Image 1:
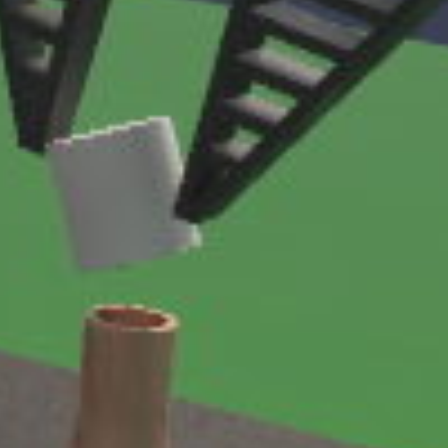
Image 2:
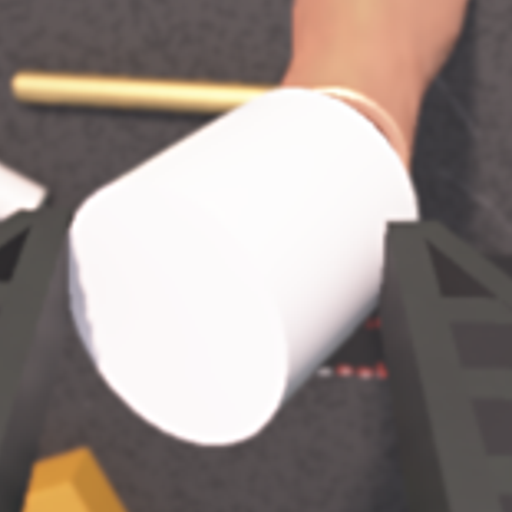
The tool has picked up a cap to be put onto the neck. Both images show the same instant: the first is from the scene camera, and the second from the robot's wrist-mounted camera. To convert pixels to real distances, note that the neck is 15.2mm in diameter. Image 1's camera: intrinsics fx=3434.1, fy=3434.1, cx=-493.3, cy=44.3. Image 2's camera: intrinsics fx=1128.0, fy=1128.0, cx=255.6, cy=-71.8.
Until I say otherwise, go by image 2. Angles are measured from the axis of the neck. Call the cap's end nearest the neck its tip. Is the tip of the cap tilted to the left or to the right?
The tip is tilted to the right.

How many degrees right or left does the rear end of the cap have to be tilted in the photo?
21° right.

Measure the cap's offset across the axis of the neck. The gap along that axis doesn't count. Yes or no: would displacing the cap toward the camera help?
No

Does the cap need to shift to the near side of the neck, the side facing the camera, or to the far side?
far
